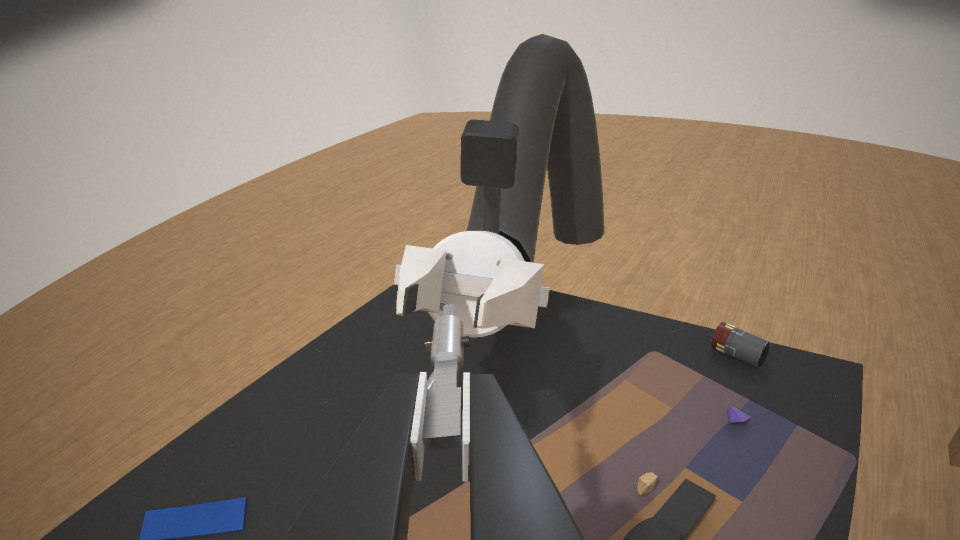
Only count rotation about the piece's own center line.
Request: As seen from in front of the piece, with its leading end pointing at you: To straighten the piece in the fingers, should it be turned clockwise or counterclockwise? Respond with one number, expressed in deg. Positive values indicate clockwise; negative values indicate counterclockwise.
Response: -9
